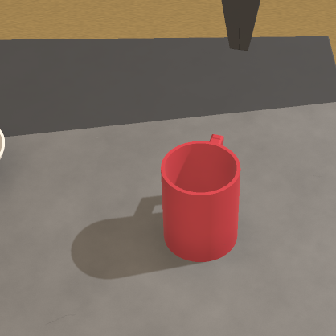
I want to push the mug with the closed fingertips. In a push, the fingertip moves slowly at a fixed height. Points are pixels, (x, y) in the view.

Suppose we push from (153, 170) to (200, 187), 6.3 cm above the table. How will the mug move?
It slides, and turns counterclockwise by about 25° (seen from above).
